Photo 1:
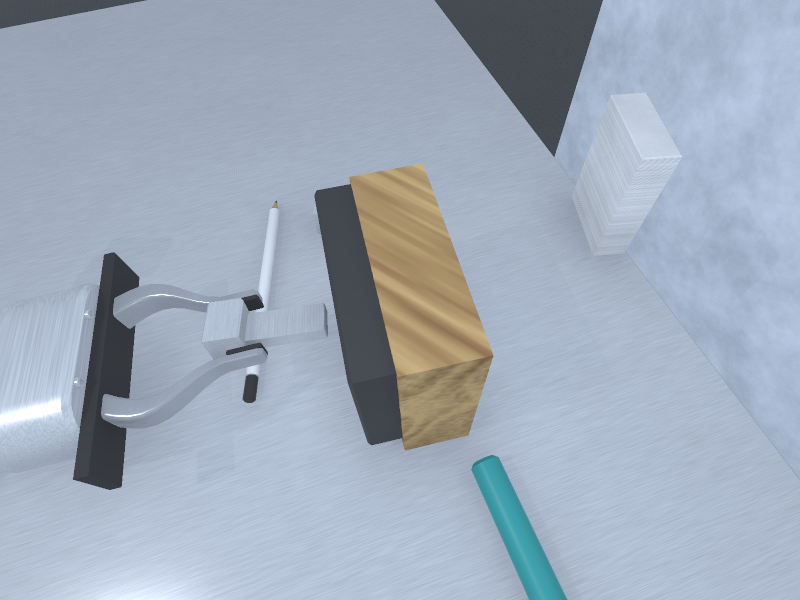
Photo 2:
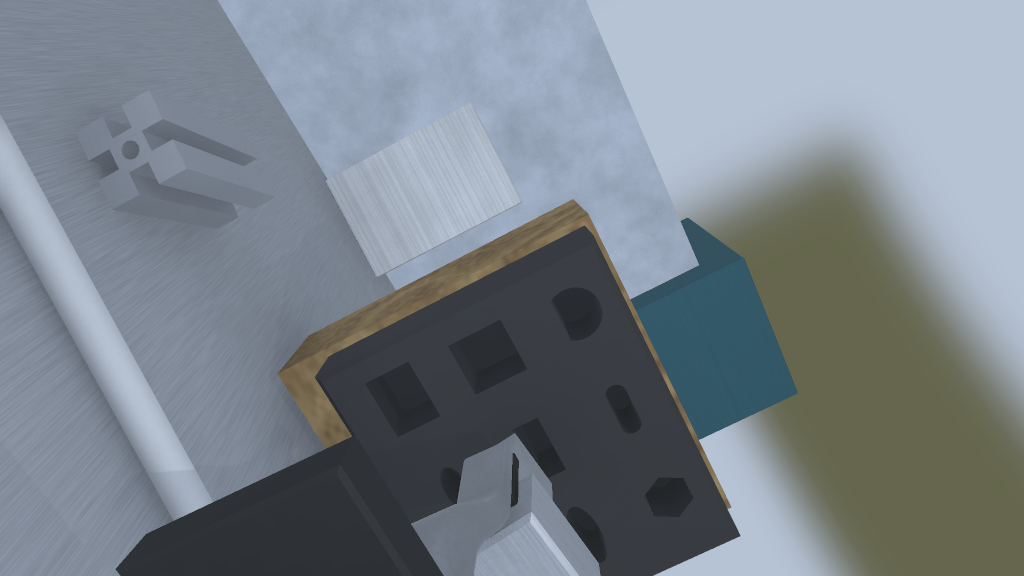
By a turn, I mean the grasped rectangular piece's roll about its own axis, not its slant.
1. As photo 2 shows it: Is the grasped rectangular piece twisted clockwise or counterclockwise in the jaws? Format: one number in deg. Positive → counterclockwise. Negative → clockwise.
8
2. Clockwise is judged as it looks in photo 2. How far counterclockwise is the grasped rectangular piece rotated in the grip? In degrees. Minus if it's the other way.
8
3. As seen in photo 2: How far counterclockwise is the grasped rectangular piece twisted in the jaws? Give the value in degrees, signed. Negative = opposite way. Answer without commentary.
8
